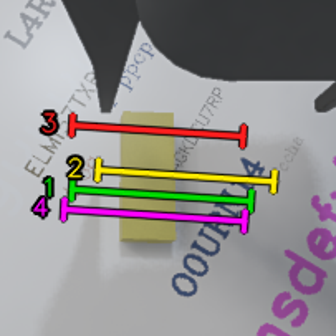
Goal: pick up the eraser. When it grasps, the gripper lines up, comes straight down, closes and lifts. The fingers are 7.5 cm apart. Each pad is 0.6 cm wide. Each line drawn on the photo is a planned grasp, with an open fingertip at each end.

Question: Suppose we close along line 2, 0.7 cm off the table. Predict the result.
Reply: It's held firmly, and lifts cleanly.
